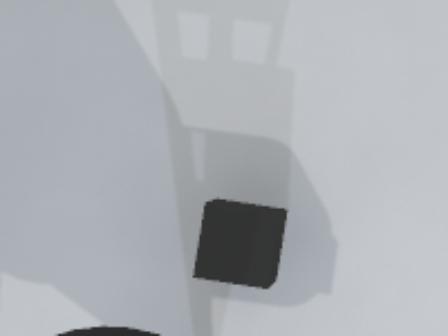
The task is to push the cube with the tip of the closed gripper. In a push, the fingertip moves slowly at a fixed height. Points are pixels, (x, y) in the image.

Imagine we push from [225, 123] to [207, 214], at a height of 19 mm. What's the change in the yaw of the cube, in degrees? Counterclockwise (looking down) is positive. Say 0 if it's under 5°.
23

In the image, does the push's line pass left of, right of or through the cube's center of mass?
Left of it
